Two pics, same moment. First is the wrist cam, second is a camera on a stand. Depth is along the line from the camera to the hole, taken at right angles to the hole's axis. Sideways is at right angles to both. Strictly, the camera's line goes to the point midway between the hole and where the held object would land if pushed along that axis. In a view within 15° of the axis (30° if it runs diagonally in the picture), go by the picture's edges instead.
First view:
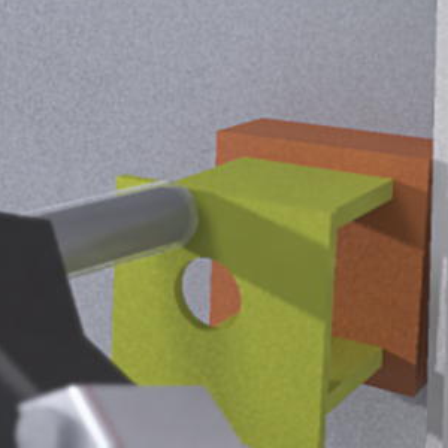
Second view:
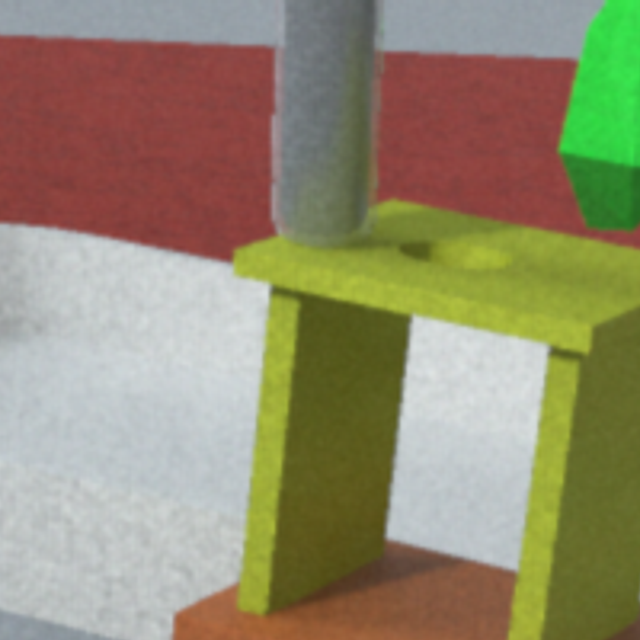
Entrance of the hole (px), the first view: (207, 295)
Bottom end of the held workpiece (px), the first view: (174, 212)
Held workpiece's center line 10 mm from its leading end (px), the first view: (123, 226)
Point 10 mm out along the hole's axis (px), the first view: (169, 315)
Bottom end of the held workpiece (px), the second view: (323, 228)
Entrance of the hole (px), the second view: (455, 254)
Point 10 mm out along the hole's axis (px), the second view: (469, 141)
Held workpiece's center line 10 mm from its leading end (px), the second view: (326, 120)
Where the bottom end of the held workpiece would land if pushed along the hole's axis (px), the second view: (322, 239)
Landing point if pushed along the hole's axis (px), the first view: (178, 211)

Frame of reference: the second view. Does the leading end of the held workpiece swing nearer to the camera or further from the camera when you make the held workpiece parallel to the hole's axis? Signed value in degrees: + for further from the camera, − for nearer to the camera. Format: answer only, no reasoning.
-11

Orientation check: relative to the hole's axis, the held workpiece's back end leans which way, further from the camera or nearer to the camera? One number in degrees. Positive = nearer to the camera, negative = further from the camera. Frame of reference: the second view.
11

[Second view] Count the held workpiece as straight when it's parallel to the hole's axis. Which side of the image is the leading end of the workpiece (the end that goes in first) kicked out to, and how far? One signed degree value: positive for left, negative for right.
-4°

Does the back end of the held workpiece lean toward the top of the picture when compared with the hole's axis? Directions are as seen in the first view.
Yes

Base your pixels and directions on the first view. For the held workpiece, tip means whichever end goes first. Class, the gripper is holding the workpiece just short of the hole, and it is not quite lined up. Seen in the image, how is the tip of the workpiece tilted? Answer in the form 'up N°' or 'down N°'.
down 5°
